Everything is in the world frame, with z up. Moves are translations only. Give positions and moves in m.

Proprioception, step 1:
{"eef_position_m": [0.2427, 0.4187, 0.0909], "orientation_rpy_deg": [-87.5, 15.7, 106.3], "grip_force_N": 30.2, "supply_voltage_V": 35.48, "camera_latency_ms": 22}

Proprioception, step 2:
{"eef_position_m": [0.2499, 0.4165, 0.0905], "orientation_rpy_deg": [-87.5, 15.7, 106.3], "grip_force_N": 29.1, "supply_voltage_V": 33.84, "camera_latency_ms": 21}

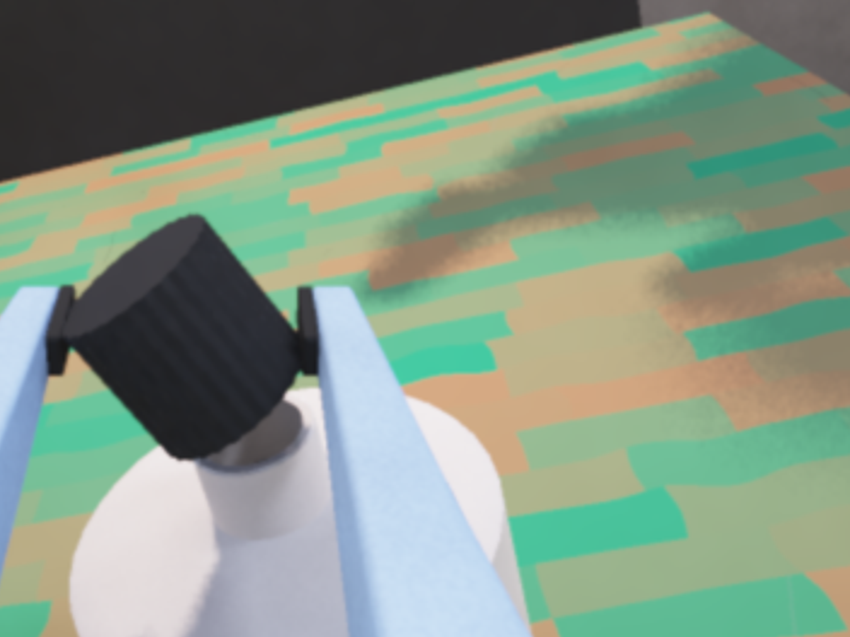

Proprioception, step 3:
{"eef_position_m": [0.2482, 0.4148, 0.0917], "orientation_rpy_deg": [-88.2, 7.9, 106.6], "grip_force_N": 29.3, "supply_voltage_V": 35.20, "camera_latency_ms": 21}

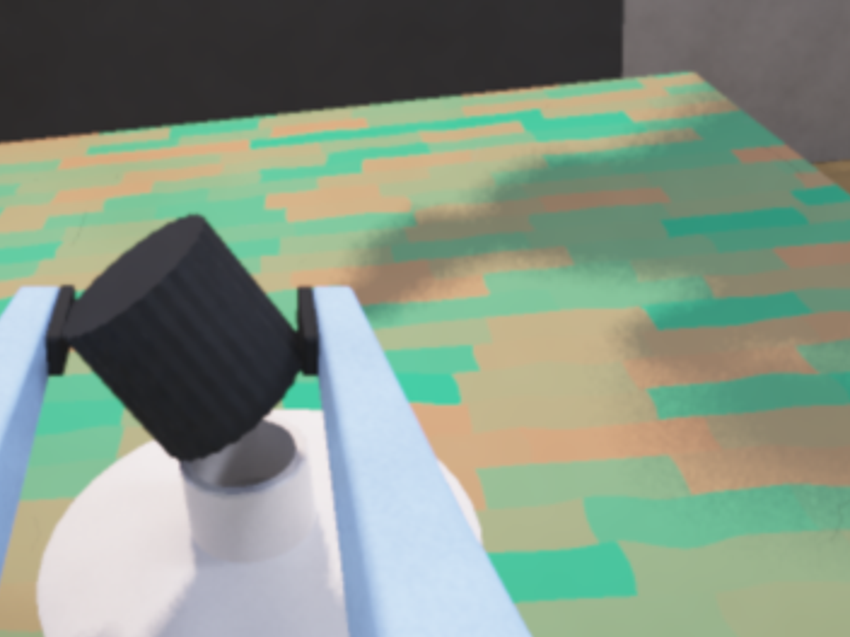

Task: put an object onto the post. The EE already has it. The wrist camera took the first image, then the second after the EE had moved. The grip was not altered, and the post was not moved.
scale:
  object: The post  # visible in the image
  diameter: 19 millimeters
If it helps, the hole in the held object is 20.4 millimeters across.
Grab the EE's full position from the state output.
[0.2482, 0.4148, 0.0917]
